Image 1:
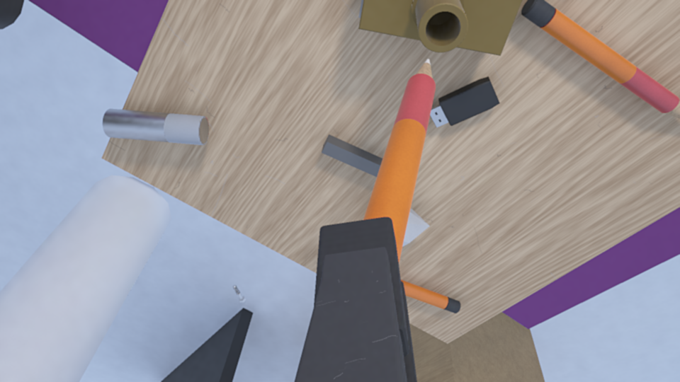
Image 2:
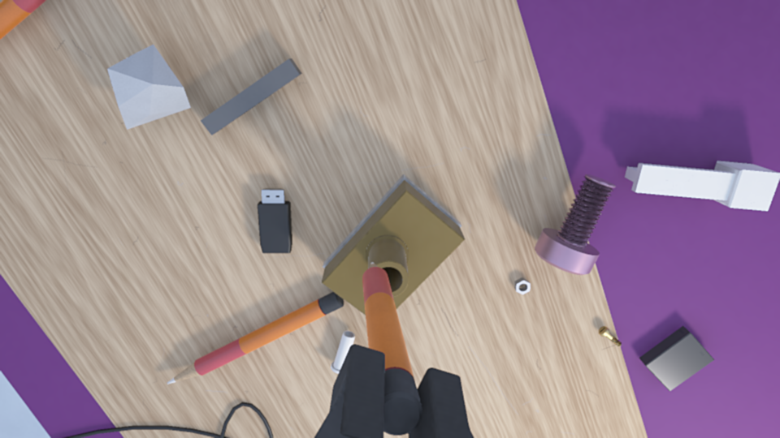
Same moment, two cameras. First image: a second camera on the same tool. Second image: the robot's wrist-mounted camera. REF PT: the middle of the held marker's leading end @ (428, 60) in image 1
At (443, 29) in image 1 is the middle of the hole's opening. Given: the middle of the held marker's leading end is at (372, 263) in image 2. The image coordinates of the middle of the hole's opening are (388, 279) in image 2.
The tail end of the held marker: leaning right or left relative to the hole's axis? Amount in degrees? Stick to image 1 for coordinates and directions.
Left, 10 degrees

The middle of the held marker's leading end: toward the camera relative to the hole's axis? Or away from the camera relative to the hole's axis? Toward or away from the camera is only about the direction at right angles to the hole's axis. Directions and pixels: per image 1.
Away

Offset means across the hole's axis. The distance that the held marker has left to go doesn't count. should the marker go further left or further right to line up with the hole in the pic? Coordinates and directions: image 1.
further right

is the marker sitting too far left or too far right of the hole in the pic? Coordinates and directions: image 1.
too far left

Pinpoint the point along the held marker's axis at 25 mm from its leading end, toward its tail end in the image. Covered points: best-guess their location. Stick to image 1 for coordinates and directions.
(422, 83)

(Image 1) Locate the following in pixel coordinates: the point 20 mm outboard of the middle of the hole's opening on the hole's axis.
(447, 44)

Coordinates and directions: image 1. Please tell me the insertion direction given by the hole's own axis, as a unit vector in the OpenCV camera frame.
[0.09, -0.62, 0.78]

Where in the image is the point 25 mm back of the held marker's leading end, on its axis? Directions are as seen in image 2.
(374, 277)

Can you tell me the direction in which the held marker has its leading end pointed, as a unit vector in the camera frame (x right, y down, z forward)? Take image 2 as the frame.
[-0.08, -0.18, 0.98]

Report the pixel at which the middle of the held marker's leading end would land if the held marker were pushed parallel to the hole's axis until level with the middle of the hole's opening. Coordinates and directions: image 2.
(372, 260)

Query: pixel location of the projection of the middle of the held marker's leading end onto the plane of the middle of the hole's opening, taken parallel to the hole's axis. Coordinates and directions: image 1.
(427, 57)

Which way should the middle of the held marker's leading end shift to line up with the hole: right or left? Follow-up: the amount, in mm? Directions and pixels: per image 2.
Right, 8.6 mm

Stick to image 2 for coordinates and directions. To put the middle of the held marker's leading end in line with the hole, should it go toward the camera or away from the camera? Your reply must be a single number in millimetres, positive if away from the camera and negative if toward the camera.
+11.9

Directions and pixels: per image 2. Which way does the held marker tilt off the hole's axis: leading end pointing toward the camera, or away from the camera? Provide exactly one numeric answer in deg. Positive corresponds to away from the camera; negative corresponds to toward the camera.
+9

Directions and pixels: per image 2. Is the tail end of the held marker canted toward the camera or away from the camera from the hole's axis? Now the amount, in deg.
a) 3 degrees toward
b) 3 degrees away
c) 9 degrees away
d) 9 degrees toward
d
